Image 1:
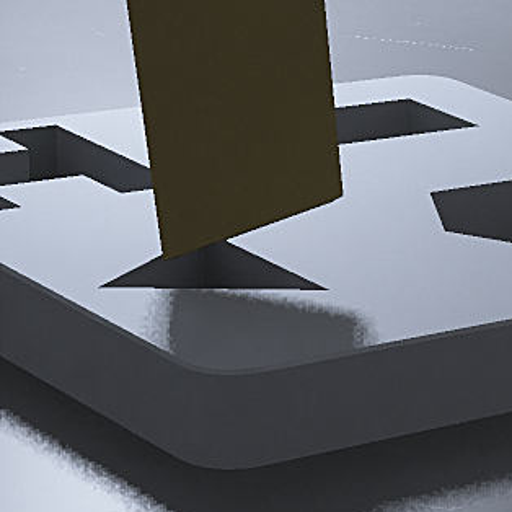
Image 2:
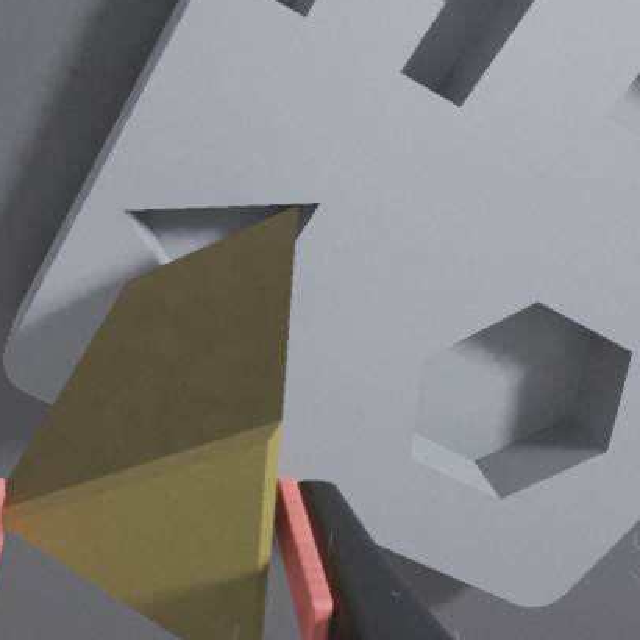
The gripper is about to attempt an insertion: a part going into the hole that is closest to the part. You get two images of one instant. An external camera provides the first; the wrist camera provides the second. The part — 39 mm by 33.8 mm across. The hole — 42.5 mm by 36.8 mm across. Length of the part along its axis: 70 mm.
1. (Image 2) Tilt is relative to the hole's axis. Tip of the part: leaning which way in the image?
Right
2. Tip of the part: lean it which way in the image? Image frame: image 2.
Left
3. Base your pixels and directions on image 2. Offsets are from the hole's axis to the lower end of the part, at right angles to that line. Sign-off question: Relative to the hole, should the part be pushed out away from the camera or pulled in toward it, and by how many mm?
In toward the camera, 2.1 mm
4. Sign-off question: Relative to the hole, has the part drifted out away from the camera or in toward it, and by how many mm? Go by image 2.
Out away from the camera, 2.1 mm
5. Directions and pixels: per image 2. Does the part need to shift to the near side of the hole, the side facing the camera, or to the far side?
near
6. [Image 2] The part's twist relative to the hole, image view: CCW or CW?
CCW
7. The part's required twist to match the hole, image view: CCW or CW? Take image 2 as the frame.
CW
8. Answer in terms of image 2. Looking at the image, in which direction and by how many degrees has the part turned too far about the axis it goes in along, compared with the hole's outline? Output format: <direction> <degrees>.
counterclockwise 28
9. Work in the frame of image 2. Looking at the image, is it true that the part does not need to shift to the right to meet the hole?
Yes
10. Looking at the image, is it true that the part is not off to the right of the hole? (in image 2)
No
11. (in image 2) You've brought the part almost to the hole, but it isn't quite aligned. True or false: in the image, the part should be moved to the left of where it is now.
True
